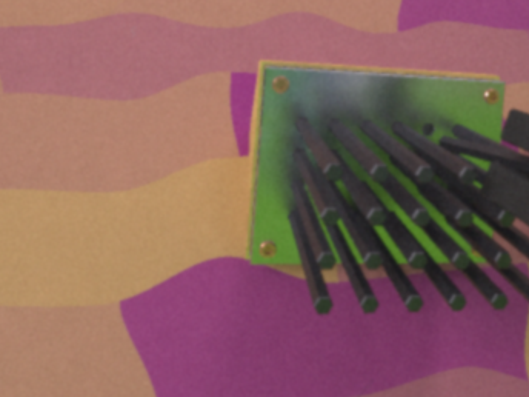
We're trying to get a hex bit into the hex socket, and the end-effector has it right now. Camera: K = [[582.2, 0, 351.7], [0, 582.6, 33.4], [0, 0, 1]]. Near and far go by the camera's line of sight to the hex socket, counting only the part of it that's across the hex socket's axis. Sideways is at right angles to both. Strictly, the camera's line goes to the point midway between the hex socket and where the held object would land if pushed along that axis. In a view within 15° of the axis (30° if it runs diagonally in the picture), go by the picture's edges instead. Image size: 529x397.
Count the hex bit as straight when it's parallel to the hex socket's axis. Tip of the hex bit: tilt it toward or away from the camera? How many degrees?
Away, 4°
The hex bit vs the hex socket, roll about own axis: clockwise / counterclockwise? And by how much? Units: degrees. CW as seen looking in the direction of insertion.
Can't tell exactly from this view: somewhere between 26° clockwise and 2° counterclockwise. I'd look again from closer, or from another side.
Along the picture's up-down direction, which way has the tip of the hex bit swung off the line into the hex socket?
Downward
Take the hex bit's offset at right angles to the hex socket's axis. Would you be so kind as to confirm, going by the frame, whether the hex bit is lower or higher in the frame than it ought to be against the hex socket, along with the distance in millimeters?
Lower, 1 mm
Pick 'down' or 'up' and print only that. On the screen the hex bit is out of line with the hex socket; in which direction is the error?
down
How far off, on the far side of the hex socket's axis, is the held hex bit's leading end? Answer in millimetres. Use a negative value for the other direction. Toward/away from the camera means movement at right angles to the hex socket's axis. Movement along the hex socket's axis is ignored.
1
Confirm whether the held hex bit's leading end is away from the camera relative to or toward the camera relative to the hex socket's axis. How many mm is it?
1 mm away
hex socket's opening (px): [428, 129]
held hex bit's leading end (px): [444, 142]
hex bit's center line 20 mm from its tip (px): [477, 151]
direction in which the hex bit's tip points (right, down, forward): [-0.33, 0.05, 0.94]
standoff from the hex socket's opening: 15 mm
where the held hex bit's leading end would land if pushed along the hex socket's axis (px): [428, 133]
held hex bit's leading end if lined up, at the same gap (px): [443, 138]
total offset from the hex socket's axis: 1 mm
